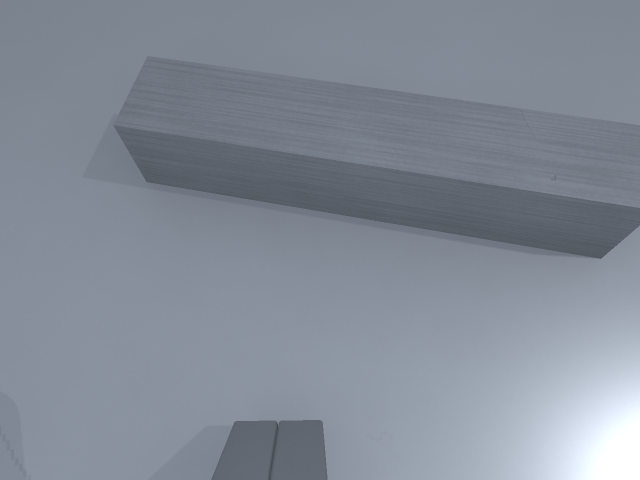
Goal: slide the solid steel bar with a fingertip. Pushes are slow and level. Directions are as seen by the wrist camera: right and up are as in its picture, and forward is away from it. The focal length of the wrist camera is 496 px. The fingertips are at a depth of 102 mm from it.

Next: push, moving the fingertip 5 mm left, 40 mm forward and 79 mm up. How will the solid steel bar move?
It slides, and turns clockwise by about 30° (seen from above).

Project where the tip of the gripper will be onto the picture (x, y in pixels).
(274, 121)

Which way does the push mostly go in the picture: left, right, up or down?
up

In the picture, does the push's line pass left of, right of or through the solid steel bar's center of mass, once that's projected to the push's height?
Left of it
